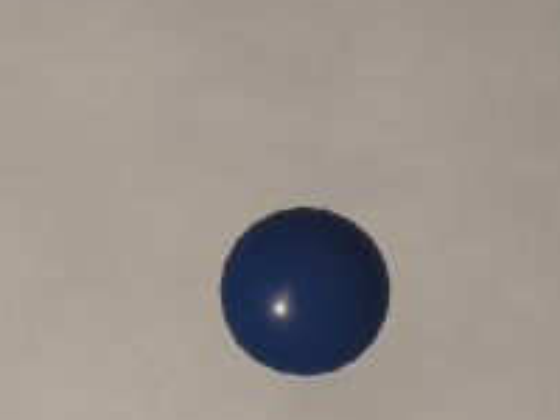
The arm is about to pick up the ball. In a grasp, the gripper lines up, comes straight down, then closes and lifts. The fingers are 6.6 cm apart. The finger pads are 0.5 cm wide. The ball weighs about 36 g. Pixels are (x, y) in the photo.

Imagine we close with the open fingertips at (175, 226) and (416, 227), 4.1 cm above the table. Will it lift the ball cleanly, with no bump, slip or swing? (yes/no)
no
